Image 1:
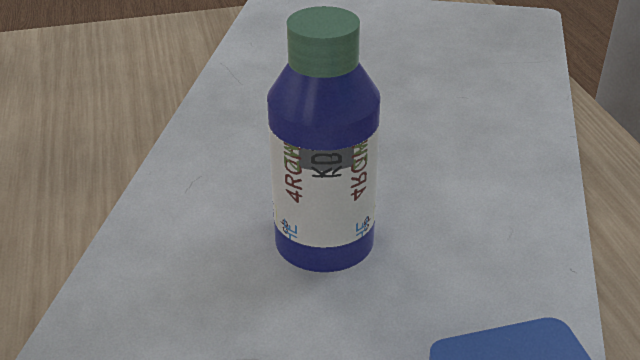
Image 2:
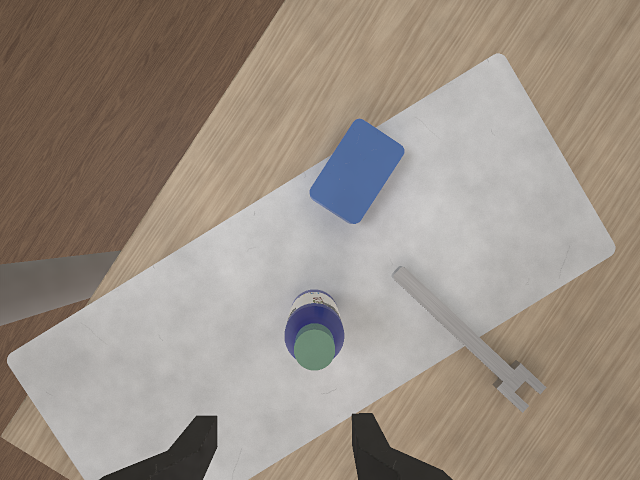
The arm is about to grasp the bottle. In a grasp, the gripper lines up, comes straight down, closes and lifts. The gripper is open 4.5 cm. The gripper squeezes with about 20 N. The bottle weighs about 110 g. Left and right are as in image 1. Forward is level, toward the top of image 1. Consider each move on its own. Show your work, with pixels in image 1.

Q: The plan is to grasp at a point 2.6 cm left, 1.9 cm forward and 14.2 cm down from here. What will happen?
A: Open fingertips: (265, 62) and (339, 25)
Their height above the table: 9.2 cm
Way in: clear.
The fingers overlap it by 1.8 cm from their tips.
They meet a corner or a slope.
That's too steep for friction to hold.
Answer: It slips out as the fingers close.

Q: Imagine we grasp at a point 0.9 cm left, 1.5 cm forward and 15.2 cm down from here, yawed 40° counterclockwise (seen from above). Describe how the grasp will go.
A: Open fingertips: (342, 95) and (344, 43)
Their height above the table: 8.2 cm
Way in: a finger hits the bottle at (327, 38).
Answer: A finger hits the bottle on the way in.

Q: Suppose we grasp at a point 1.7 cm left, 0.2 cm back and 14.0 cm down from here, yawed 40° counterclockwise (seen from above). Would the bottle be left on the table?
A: Open fingertips: (322, 92) and (327, 36)
Their height above the table: 9.4 cm
Way in: clear.
The fingers overlap it by 1.5 cm from their tips.
Width at the pads: 2.8 cm
Once gripped, the pads press on it head-on.
Weight: about 110 g
Center of mass: (324, 154), 0.1 cm horizontally from the middle of where it's gripped
The pads can hold that.
Answer: No.

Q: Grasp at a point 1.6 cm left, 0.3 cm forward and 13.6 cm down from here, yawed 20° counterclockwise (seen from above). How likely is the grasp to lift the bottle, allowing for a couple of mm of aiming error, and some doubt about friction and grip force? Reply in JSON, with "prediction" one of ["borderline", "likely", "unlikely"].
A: Open fingertips: (304, 75) and (346, 25)
Their height above the table: 9.8 cm
Way in: clear.
The fingers overlap it by 1.2 cm from their tips.
Width at the pads: 2.7 cm
Once gripped, the pads press on it head-on.
Weight: about 110 g
Center of mass: (324, 154), 0.1 cm horizontally from the middle of where it's gripped
The pads can hold that.
Answer: {"prediction": "likely"}

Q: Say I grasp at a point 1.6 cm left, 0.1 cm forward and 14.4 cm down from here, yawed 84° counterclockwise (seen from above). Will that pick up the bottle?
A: Open fingertips: (291, 49) and (368, 90)
Their height above the table: 9.0 cm
Way in: clear.
The fingers overlap it by 2.0 cm from their tips.
Width at the pads: 2.9 cm
Once gripped, the pads press on it about 15° from head-on.
Weight: about 110 g
Center of mass: (324, 154), 0.0 cm horizontally from the middle of where it's gripped
The pads can hold that.
Answer: Yes

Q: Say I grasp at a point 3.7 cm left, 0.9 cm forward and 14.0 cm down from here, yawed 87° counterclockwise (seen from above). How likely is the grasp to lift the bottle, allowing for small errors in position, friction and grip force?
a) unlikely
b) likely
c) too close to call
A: Open fingertips: (239, 33) and (314, 70)
Their height above the table: 9.4 cm
Way in: a finger hits the bottle at (329, 38).
Answer: a
